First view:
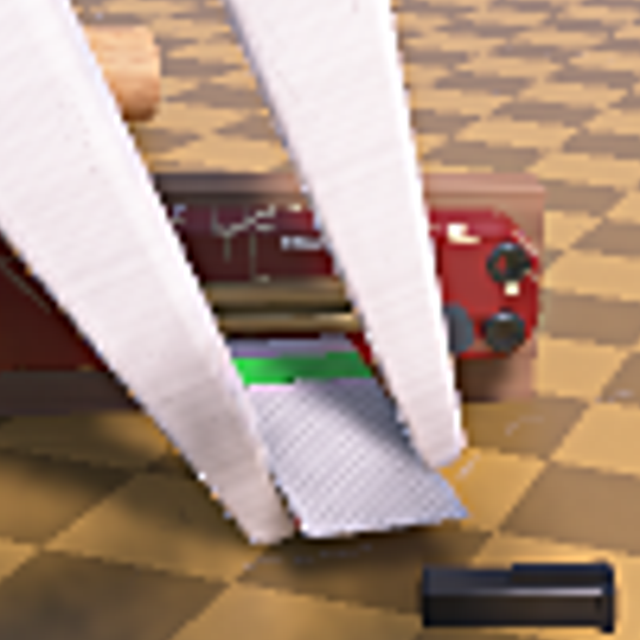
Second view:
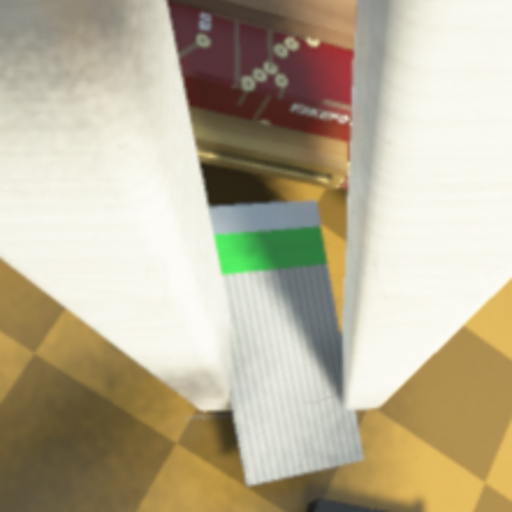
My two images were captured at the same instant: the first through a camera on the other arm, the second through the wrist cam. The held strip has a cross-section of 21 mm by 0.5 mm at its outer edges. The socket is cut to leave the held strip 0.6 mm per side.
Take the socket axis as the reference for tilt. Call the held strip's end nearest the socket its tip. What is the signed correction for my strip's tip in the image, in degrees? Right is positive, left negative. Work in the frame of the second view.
10°
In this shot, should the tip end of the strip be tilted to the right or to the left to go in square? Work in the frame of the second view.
It should be tilted to the right.
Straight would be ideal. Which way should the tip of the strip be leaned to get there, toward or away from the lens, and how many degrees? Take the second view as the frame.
Away from the lens, 19°
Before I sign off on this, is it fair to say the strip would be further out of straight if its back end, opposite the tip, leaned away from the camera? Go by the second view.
Yes
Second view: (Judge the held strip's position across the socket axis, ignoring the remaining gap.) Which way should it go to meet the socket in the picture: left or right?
Right
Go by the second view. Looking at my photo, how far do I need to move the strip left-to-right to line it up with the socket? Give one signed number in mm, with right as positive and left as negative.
+0.9 mm
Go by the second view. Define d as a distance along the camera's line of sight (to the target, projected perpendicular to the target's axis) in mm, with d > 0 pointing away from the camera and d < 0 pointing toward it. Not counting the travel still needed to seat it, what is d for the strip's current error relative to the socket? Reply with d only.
2.4
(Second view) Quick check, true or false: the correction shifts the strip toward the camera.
True
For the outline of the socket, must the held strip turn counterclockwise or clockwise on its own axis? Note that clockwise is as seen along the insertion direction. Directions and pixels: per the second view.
Counterclockwise
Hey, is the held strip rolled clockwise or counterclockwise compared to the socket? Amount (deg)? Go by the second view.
Clockwise, 6 deg
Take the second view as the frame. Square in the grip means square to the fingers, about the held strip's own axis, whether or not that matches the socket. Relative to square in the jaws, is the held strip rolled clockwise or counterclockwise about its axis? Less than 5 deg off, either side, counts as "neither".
Clockwise
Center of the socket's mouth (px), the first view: (271, 310)
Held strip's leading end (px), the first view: (273, 342)
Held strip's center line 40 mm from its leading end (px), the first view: (388, 521)
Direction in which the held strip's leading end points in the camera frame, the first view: [-0.48, -0.42, 0.76]
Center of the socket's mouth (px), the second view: (262, 163)
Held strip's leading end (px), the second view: (257, 204)
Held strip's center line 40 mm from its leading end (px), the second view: (306, 465)
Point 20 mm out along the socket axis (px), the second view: (264, 285)
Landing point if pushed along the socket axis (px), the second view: (256, 172)
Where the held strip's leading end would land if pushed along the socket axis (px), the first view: (270, 328)
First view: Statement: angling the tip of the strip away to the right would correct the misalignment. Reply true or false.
true
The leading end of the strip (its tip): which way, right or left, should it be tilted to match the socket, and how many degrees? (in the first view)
Right, 12°
